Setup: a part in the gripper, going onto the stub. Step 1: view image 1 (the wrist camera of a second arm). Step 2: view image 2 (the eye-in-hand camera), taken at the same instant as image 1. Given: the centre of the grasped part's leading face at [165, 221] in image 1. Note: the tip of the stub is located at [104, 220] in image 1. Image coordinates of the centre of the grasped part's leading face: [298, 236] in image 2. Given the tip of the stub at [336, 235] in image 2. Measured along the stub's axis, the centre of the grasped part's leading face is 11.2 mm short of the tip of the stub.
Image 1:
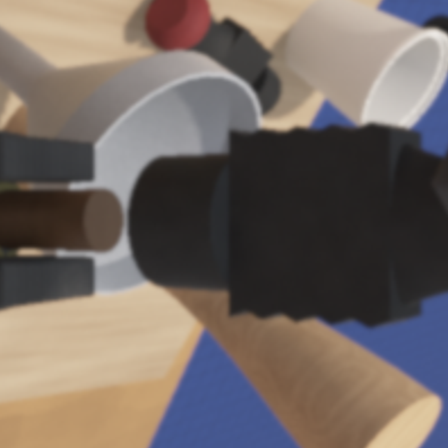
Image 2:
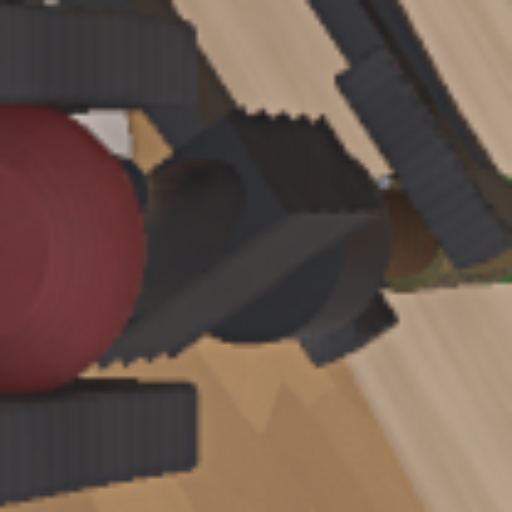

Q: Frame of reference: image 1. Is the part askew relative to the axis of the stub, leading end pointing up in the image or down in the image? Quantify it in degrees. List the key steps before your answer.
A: Leading end at [165, 221]
30 mm back along its center line: [360, 224]
If it were straight, that would be at [360, 224]
The difference has a component of 0.0 px up in the image
At about 7.88 px/mm, that's 0.0 / 7.88 = 0.0 mm
Its tail end leans asin(0.0 / 30) = 0° that way
Answer: 0°
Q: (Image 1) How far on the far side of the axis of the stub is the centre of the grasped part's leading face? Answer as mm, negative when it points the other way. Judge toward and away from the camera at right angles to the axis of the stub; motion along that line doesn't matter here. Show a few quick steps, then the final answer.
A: Image 1: leading end at [165, 221], stub at [104, 220]
Image 2: leading end at [298, 236], stub at [336, 235]
Let g be the gap along the axis, d the offset away from image 1's camera, and s the offset downward in image 1
s ≈ 0.0 mm
In image 1 it looks 8.8 mm out along the axis: 0.78 g + 0.62 d = 8.8
In image 2 it looks 0.0 mm across the axis (down is positive): 0.87 d + 0.5 s = 0.0
Solving: g = 11.3 mm, d = 0.0 mm
Answer: 0.0
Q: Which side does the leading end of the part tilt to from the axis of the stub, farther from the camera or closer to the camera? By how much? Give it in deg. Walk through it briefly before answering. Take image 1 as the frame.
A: Leading end at [165, 221]
30 mm back along its center line: [360, 224]
If it were straight, that would be at [360, 224]
The difference has a component of 0.0 px closer to the camera
At about 3.4 px/mm, that's 0.0 / 3.4 = 0.0 mm
Its tail end leans asin(0.0 / 30) = 0° that way
Answer: 0°
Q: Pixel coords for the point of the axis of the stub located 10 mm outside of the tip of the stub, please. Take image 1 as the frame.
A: [158, 221]
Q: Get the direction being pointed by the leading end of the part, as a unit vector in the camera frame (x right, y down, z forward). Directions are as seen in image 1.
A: [-0.77, 0.00, 0.64]
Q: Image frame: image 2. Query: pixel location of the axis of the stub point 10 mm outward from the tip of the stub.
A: [302, 236]
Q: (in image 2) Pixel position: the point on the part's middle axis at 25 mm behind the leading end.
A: [198, 240]
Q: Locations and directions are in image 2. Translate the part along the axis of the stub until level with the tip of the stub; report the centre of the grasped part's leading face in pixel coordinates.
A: [336, 235]
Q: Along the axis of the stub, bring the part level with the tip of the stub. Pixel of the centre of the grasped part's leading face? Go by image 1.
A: [104, 220]
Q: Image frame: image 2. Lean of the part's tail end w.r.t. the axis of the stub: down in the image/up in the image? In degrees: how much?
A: 0°
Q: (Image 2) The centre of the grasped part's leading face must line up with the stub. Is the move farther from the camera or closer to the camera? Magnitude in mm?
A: 0.0 mm
